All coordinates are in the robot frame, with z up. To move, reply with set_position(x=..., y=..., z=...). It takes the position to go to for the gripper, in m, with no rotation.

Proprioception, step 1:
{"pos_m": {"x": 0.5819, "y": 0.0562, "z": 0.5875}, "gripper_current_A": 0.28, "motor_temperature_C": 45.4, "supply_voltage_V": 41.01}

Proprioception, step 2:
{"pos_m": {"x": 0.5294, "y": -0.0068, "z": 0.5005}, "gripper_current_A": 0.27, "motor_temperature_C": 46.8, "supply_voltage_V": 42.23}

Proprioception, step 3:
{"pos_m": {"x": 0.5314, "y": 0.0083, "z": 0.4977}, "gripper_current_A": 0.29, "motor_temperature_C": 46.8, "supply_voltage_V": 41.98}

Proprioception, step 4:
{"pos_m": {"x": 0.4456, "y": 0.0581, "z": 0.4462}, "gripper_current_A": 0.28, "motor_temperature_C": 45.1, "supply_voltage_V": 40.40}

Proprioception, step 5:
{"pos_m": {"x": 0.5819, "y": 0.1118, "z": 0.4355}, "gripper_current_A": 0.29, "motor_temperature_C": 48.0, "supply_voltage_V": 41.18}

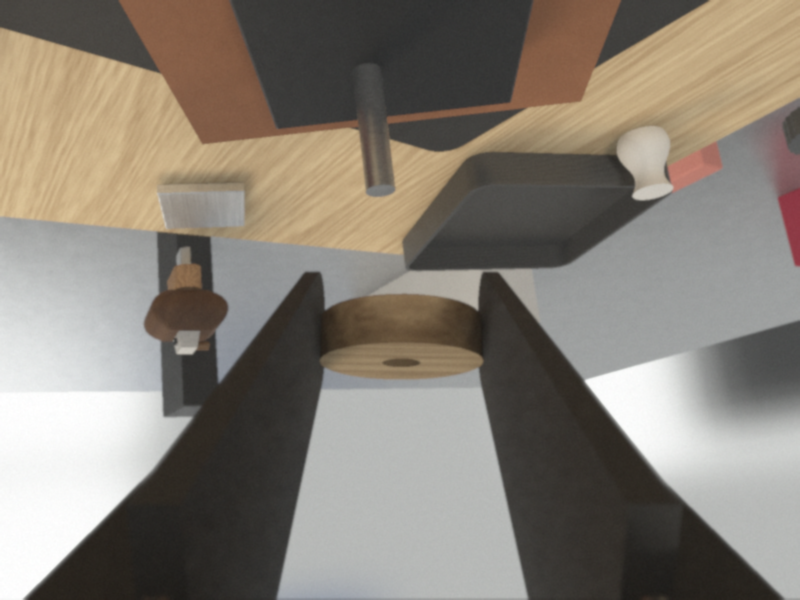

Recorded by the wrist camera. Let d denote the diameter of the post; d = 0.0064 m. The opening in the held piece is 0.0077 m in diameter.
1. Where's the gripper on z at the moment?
0.4355

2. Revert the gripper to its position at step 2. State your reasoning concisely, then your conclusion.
Now at {"x": 0.5819, "y": 0.1118, "z": 0.4355}
Move by {"x": -0.0525, "y": -0.1186, "z": 0.0650}
x: 0.5819 - 0.0525 = 0.5294
y: 0.1118 - 0.1186 = -0.0068
z: 0.4355 + 0.0650 = 0.5005
Answer: set_position(x=0.5294, y=-0.0068, z=0.5005)
